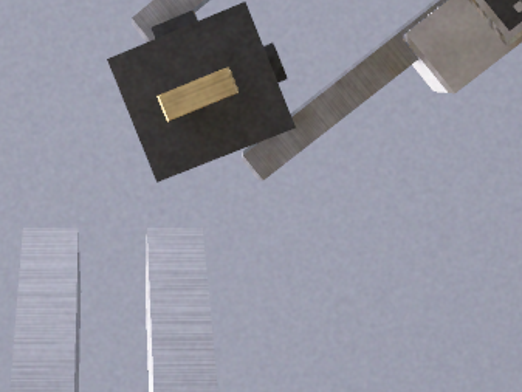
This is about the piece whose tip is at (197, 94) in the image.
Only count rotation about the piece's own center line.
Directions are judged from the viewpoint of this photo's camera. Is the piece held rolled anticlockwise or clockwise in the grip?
Clockwise

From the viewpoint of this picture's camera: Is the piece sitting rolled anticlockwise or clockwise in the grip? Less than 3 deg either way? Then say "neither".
Clockwise

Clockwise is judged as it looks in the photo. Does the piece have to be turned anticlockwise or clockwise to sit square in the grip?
Anticlockwise

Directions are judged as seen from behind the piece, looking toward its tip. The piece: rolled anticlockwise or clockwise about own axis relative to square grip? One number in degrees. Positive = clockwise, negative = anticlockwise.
-17
